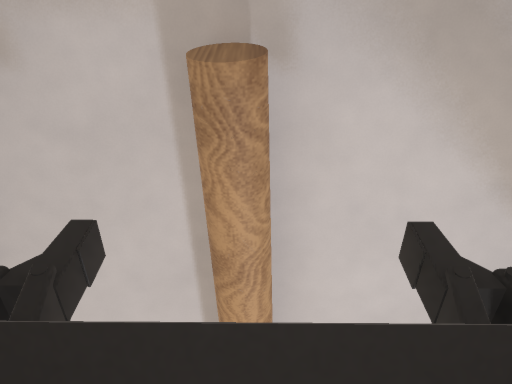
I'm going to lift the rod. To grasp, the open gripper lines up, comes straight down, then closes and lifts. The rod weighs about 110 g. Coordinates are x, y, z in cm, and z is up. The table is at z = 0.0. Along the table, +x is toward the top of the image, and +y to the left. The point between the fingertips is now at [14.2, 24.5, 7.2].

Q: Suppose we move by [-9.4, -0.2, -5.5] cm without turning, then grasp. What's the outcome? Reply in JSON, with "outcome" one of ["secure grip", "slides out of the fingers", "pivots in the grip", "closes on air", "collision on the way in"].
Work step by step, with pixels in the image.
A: Open fingertips: [166, 301] and [347, 302]
Their height above the table: 1.7 cm
Way in: clear.
The fingers overlap it by 1.7 cm from their tips.
Width at the pads: 3.4 cm
Once gripped, the pads press on it about 5° from head-on.
Weight: about 110 g
Center of mass: [241, 251], 4.0 cm horizontally from the middle of where it's gripped
The pads can hold that.
Answer: {"outcome": "secure grip"}
